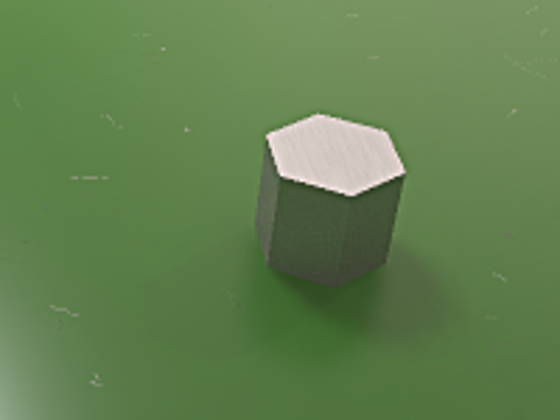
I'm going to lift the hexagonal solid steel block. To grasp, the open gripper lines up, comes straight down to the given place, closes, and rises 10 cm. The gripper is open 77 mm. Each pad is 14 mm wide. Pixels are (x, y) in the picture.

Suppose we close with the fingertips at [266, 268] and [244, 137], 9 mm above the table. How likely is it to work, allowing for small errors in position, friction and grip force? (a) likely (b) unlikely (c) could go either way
b
